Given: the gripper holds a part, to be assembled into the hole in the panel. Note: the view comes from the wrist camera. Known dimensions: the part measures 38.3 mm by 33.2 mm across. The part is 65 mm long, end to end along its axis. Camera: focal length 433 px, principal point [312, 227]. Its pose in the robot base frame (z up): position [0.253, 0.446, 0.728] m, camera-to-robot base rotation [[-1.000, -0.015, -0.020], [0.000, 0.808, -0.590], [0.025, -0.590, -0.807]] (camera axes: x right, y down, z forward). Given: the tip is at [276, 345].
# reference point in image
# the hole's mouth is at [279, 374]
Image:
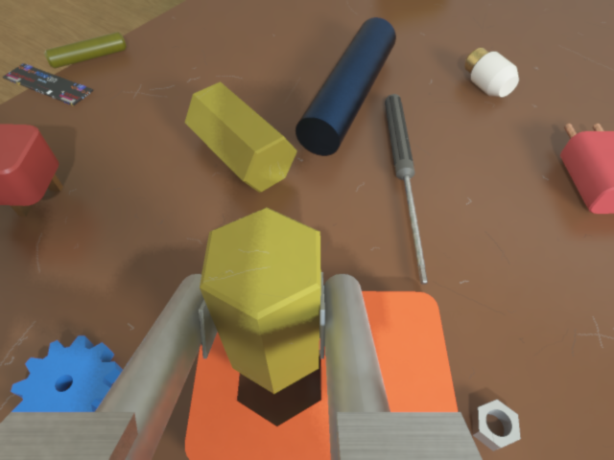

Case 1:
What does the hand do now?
Shift the part 9.3 mm nearer to the camera. Then guide it straight in.

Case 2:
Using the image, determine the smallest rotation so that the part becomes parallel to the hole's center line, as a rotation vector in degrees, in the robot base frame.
[-2, -1, 0]

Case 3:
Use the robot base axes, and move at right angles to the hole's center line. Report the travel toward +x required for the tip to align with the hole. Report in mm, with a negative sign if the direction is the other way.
-1.2

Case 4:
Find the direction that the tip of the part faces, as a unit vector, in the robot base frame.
[-0.03, 0.03, -1.00]
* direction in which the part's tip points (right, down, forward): [0.00, 0.61, 0.79]
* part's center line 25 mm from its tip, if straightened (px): [274, 320]
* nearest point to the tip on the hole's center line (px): [278, 368]
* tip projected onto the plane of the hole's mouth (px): [277, 351]
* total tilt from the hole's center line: 2.1 deg
